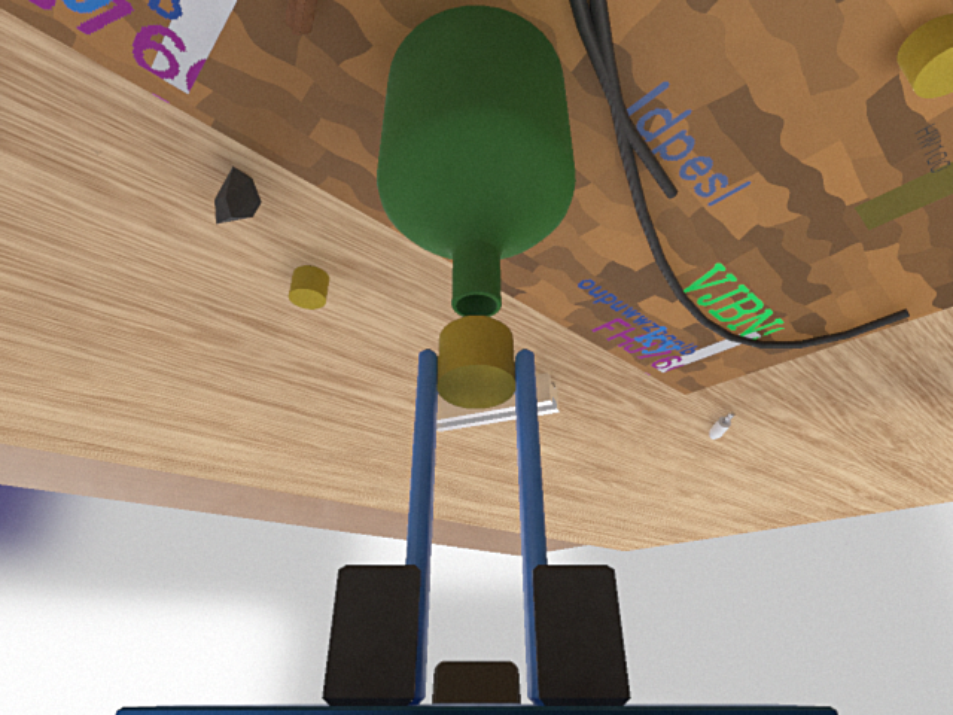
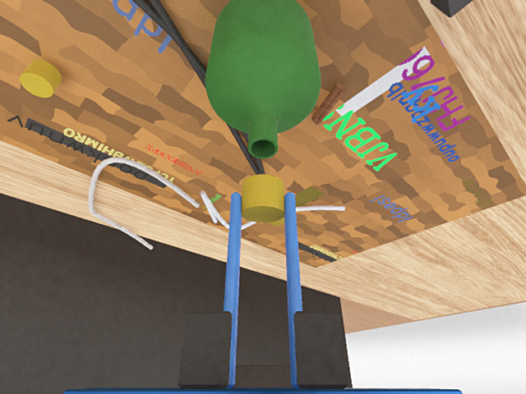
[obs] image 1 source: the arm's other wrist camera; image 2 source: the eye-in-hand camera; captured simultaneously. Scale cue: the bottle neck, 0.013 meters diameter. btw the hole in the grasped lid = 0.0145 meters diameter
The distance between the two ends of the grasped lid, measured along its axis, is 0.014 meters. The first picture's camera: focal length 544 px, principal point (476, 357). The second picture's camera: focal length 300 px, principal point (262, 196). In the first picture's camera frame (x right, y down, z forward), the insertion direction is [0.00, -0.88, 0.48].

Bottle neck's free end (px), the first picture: (476, 306)
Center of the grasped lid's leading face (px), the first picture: (476, 339)
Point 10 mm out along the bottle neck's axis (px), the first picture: (476, 339)
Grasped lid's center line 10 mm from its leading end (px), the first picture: (476, 373)
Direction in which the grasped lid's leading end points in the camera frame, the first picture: [-0.01, -0.80, 0.60]
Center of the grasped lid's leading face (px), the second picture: (263, 184)
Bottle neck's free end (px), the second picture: (262, 148)
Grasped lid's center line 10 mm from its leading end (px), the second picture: (262, 206)
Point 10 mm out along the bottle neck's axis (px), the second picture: (262, 166)
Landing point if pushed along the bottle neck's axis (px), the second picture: (263, 159)
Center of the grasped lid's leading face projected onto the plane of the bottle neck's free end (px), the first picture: (475, 290)
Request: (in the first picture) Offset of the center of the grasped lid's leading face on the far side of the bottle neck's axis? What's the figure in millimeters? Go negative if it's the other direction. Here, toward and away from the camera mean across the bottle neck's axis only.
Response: -7
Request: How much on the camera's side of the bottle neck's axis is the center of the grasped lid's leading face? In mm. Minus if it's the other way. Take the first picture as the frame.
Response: 7
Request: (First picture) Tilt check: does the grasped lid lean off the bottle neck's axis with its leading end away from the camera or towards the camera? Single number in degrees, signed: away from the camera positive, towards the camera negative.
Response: 9
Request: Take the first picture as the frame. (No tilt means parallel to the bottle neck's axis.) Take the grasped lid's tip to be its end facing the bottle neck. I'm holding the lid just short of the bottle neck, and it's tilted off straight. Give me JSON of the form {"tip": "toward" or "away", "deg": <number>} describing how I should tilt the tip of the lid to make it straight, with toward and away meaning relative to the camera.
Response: {"tip": "toward", "deg": 9}
